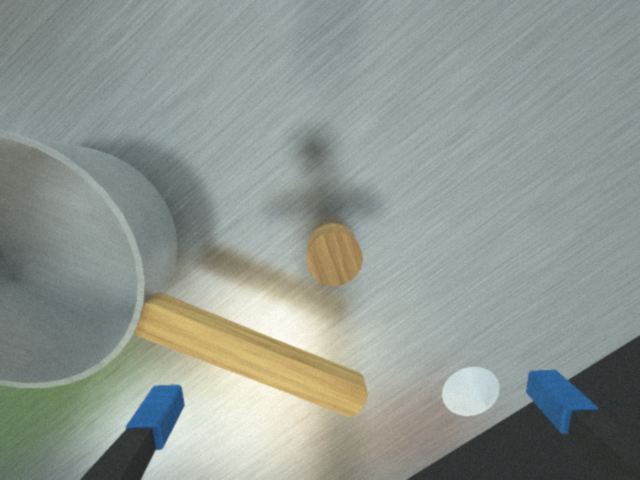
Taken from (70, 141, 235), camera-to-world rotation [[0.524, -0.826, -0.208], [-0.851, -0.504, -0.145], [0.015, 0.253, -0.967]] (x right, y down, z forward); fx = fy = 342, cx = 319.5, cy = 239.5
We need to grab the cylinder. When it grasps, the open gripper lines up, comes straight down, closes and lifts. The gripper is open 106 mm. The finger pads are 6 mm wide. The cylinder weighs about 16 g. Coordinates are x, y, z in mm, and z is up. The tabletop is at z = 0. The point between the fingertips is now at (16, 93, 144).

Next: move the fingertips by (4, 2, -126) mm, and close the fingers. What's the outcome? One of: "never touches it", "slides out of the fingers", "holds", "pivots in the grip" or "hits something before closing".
holds

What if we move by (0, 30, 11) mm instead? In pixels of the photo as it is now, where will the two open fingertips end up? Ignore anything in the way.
(65, 374) and (464, 358)

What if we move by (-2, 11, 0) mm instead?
(149, 383) and (496, 370)

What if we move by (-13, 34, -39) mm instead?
(130, 315) and (386, 305)

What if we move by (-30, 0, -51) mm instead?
(195, 367) and (421, 358)

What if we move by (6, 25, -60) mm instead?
(187, 272) and (415, 264)

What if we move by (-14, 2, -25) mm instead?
(188, 375) and (462, 364)

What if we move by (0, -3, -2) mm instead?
(194, 396) and (530, 382)

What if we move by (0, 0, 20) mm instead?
(155, 449) and (572, 432)
